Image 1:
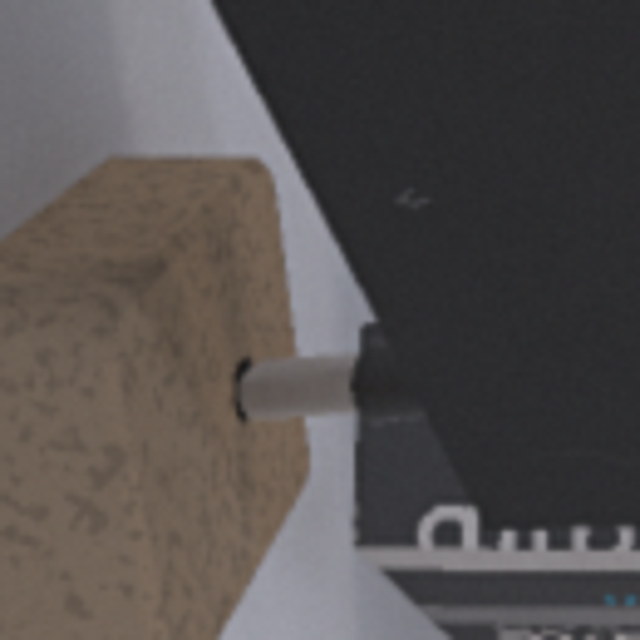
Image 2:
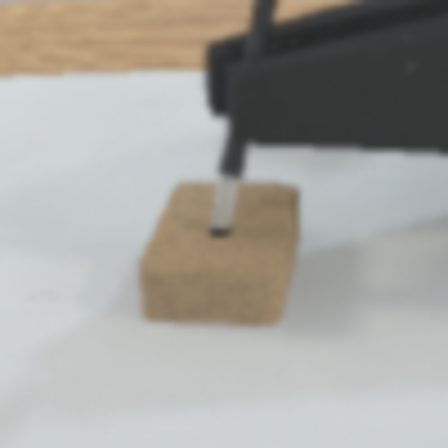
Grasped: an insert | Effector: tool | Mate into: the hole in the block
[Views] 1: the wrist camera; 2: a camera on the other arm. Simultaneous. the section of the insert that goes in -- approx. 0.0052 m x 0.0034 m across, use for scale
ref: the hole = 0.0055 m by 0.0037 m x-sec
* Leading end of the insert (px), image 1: [258, 390]
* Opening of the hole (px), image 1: [245, 389]
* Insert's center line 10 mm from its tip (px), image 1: [380, 381]
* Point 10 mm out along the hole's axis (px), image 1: [386, 390]
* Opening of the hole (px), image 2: [220, 230]
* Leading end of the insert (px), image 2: [220, 226]
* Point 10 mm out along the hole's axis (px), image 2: [218, 182]
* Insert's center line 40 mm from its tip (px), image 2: [262, 15]
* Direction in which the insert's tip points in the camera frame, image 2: [-0.20, 0.91, 0.37]
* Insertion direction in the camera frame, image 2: [0.02, 0.78, 0.63]
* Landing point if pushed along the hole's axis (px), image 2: [220, 230]
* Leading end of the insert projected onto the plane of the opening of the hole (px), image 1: [245, 390]

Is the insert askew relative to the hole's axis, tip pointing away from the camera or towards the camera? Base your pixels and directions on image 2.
Towards

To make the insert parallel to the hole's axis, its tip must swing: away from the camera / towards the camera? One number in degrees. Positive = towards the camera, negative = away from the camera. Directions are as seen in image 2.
-16

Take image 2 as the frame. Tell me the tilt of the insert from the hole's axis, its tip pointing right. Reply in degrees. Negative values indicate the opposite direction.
-13

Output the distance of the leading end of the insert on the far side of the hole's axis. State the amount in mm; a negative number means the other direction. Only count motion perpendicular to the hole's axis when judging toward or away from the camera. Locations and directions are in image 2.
0.0

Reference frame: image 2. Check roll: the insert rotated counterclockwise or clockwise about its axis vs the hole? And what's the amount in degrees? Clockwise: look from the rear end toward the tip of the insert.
Hard to tell from this view: probably between 9° clockwise and 19° counterclockwise. A closer look or another angle would help.

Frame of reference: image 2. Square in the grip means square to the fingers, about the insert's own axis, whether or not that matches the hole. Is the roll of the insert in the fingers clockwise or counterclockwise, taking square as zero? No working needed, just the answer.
Clockwise
